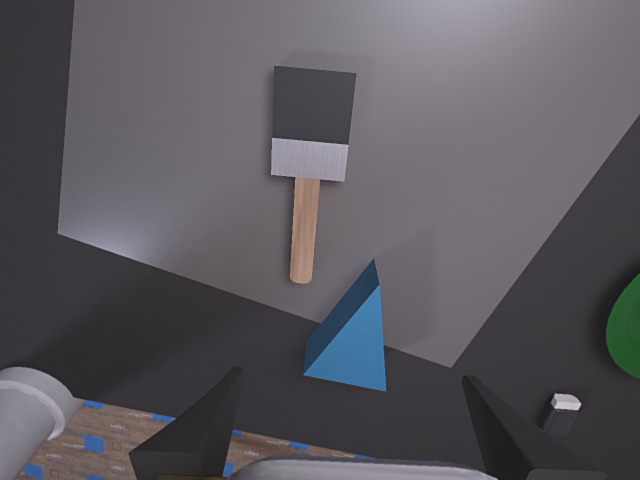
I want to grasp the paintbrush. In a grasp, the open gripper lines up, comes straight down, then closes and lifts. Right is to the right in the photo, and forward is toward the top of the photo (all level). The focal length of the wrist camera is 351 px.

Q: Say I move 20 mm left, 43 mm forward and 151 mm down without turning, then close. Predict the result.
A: It's held firmly, and lifts cleanly.

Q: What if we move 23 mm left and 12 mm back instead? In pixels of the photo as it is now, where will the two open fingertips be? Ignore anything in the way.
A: (193, 390) and (402, 399)

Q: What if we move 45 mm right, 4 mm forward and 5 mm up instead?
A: (355, 374) and (589, 383)

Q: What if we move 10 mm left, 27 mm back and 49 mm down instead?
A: (251, 340) and (406, 345)

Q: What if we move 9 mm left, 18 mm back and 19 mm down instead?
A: (238, 368) and (422, 375)

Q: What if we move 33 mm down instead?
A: (259, 320) and (440, 326)

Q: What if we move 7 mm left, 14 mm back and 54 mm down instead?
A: (256, 315) and (413, 320)

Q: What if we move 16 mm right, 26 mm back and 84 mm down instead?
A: (302, 304) and (438, 308)

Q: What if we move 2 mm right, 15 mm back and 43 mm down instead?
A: (269, 330) and (435, 336)
